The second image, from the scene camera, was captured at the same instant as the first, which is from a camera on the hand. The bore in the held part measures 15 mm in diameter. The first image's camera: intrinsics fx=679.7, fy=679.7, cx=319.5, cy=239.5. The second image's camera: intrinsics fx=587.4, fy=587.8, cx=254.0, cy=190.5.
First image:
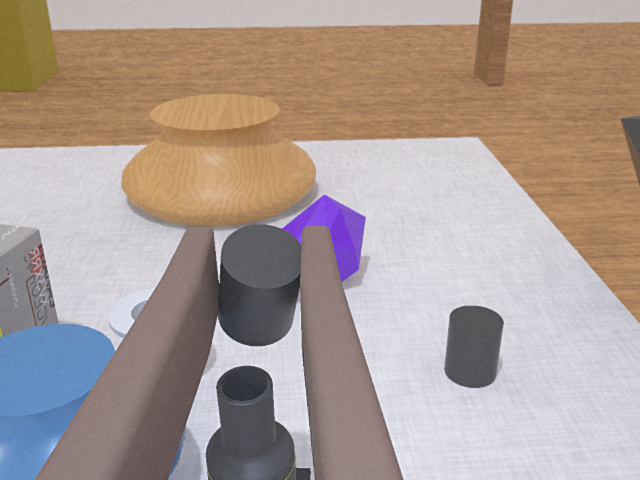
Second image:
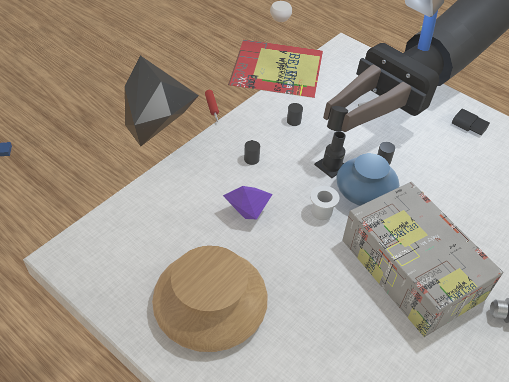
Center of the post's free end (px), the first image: [244, 384]
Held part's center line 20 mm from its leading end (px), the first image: [262, 261]
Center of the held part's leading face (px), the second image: [334, 128]
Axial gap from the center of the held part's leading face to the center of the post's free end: 1.30 cm
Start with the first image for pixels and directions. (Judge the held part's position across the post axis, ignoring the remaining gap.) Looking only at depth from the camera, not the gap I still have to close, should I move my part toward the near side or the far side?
Toward the near side.
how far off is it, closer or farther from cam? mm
farther, 9.2 mm
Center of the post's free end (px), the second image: [339, 134]
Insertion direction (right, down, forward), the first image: [0.01, 0.85, 0.53]
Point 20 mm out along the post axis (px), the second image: [343, 120]
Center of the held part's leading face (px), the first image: [255, 315]
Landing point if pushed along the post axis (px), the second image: [332, 137]
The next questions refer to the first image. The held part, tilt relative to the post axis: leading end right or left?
Left
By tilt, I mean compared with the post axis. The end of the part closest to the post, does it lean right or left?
It leans left.
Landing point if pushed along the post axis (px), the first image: [258, 356]
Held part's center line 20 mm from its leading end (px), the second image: [339, 110]
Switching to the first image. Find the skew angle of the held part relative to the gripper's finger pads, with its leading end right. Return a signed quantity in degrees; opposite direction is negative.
-9
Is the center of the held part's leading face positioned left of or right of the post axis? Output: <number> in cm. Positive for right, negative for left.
0.40
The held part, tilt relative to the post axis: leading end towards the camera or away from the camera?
Away
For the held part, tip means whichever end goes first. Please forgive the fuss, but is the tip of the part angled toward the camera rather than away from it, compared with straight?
No
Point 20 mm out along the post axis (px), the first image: [238, 317]
